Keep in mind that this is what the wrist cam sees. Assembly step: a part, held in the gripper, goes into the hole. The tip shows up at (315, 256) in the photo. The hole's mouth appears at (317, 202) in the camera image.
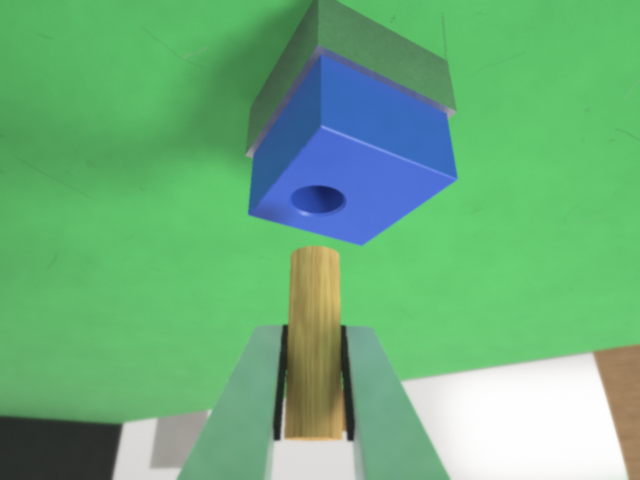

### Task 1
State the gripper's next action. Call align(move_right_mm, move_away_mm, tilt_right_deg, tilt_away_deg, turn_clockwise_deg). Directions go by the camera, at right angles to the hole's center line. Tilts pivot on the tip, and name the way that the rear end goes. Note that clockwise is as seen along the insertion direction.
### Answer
align(0.5, 0.5, 0, 0, 0)
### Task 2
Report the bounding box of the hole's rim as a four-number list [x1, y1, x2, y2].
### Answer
[290, 187, 343, 215]
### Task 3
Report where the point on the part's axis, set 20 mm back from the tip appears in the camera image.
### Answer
(314, 330)
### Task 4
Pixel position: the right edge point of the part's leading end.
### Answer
(339, 257)
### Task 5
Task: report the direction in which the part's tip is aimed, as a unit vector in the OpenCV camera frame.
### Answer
[0.00, -0.89, 0.46]
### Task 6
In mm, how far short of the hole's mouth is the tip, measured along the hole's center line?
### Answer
17.4 mm
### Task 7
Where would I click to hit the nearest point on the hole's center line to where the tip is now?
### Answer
(316, 257)
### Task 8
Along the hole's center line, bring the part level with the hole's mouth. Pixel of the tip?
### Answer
(315, 201)
